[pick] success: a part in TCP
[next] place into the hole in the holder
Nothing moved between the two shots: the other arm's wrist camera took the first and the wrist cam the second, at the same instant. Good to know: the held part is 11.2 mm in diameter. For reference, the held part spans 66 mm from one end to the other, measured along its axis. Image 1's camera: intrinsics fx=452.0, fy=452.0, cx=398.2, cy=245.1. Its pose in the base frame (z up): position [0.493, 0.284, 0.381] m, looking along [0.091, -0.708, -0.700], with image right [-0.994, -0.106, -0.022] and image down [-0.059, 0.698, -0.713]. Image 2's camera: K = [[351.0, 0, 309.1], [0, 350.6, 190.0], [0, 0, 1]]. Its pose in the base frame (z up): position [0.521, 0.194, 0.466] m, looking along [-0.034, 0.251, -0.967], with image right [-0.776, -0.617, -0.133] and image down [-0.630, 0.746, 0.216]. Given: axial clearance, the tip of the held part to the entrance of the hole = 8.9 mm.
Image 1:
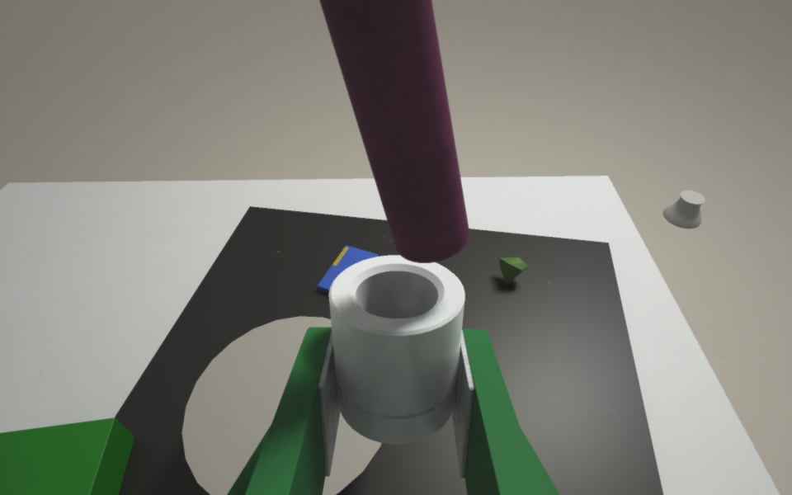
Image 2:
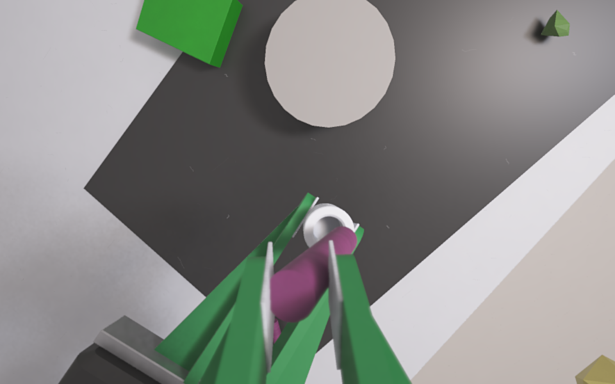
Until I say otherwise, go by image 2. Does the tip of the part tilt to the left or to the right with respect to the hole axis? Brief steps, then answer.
Tip at [342, 240]
50 mm back along its center line: [310, 274]
If it were straight, that would be at [367, 271]
The difference has a component of 56.6 px to the left
At about 3.92 px/mm, that's 56.6 / 3.92 = 14.4 mm
Its rear end leans asin(14.4 / 50) = 17° that way, so its tip points to the right
Answer: right

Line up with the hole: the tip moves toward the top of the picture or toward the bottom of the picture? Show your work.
Tip at [342, 240], hole at [329, 231]
Gap along the axis ≈ 8.9 mm
Pushed straight in, it lands at [340, 236]
Its miss has a component of 5.1 px toward the bottom of the picture
Scale that way ≈ 2.38 px/mm
Offset = 5.1 / 2.38 = 2.1 mm
Answer: up

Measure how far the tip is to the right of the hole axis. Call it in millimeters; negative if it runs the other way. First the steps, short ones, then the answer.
Tip at [342, 240], hole at [329, 231]
Gap along the axis ≈ 8.9 mm
Pushed straight in, it lands at [340, 236]
Its miss has a component of 11.2 px to the right
Scale that way ≈ 2.38 px/mm
Offset = 11.2 / 2.38 = 4.7 mm
Answer: +4.7

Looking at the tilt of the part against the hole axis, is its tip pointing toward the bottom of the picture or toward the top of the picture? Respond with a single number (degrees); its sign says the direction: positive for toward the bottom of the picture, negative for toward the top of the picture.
-1

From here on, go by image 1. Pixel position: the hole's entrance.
[397, 288]

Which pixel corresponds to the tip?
[431, 237]

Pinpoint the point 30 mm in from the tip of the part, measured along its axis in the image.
[381, 25]

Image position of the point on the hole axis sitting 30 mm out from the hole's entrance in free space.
[397, 90]

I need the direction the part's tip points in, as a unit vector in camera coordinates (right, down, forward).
[0.22, 0.74, 0.63]

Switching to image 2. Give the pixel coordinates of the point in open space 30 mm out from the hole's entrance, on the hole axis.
[336, 243]

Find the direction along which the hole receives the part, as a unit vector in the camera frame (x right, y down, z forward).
[-0.03, -0.02, 1.00]

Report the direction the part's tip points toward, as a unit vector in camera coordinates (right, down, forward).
[0.26, -0.04, 0.96]

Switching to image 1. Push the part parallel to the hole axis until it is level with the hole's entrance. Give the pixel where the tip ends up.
[429, 286]
